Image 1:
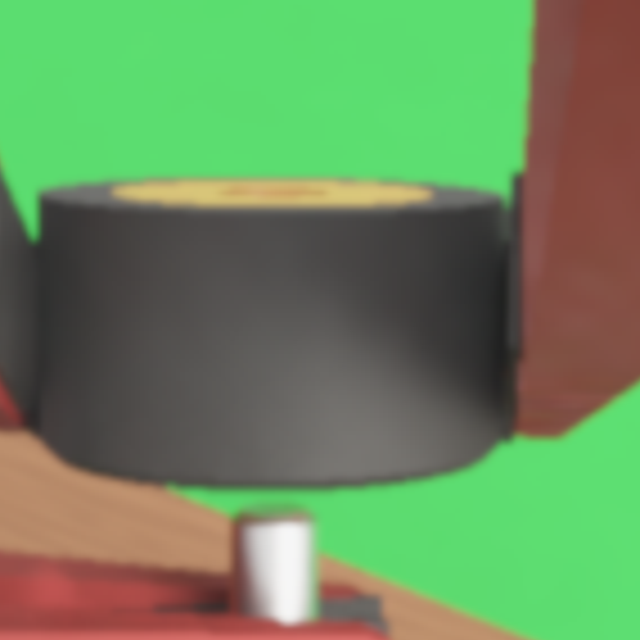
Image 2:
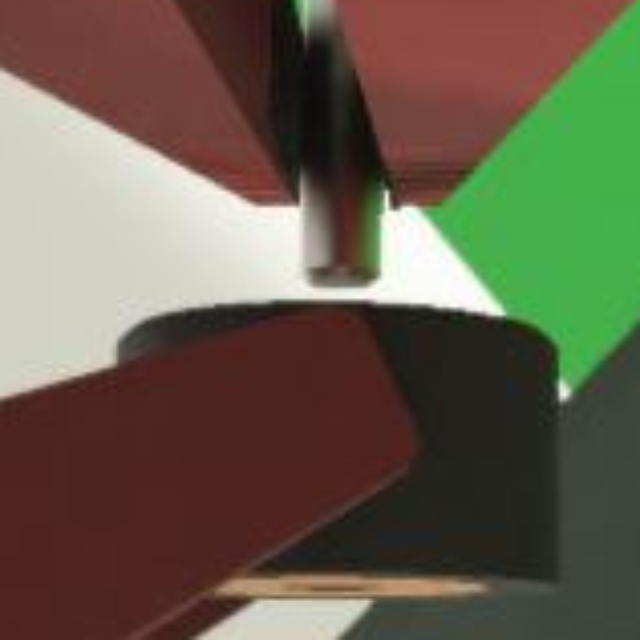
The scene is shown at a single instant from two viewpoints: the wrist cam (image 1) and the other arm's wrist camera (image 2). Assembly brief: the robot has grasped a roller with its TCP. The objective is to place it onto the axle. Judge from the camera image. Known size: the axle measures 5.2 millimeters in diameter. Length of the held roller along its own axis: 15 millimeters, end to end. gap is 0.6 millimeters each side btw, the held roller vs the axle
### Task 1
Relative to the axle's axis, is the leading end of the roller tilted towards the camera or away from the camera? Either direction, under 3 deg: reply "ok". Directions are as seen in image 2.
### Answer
ok

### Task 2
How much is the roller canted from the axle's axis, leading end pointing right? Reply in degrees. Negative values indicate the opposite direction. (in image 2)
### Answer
0.0

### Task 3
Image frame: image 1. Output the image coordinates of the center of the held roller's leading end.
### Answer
(272,450)

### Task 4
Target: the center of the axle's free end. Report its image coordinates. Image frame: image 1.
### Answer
(274,508)

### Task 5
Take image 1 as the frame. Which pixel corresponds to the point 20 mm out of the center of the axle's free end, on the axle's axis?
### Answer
(274,163)

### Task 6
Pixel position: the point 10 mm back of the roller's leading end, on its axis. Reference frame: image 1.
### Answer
(272,278)

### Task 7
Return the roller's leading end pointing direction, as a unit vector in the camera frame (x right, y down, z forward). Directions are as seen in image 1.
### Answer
[-0.01, 0.99, 0.17]

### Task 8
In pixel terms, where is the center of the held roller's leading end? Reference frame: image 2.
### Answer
(339,338)

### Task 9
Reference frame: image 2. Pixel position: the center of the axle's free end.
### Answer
(340,283)

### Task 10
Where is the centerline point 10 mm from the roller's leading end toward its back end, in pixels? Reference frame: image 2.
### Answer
(336,504)

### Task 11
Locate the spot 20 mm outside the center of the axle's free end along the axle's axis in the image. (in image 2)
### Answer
(333,616)

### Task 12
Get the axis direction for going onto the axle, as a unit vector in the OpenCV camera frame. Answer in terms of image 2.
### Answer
[0.00, -0.97, 0.24]

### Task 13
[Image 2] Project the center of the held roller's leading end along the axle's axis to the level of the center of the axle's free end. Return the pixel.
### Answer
(340,283)

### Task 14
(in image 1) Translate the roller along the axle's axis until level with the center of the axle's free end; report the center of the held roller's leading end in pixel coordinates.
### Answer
(272,508)

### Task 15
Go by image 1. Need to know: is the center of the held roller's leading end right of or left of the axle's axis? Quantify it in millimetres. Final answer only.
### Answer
0 mm
